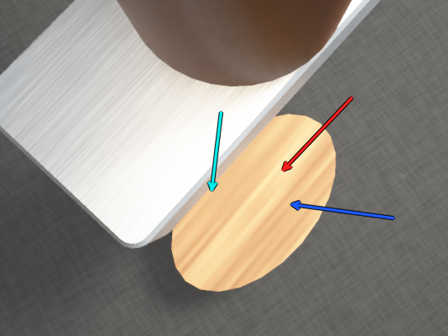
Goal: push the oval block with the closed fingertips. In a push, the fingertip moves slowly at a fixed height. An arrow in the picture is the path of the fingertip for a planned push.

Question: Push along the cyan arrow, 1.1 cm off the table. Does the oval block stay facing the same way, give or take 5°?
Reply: No
